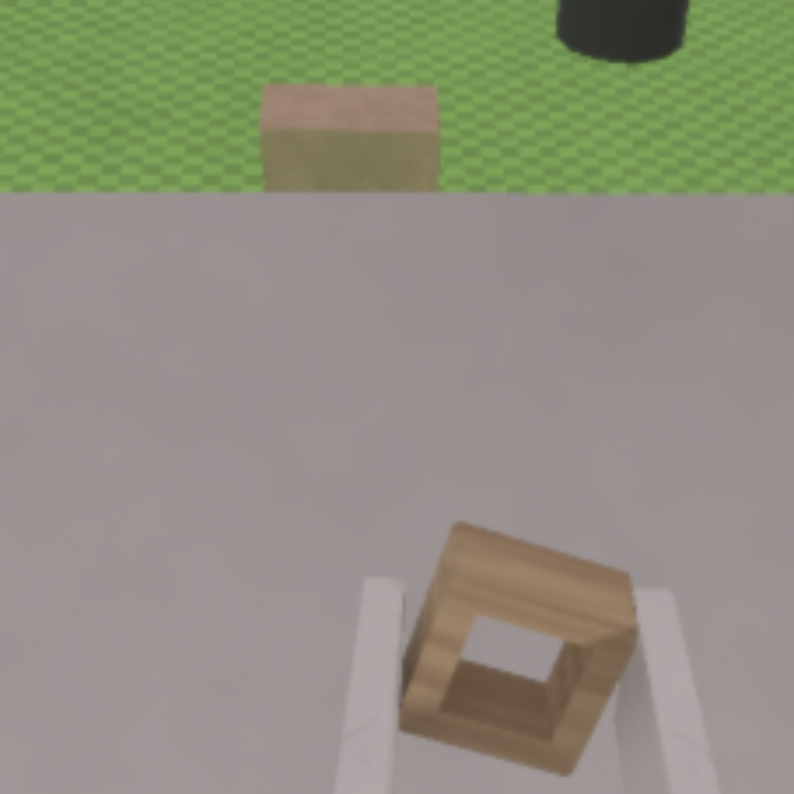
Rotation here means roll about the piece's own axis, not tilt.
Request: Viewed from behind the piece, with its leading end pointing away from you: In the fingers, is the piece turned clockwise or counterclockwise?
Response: Clockwise
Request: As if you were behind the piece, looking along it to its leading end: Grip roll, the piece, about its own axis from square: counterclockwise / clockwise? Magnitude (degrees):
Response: 16° clockwise
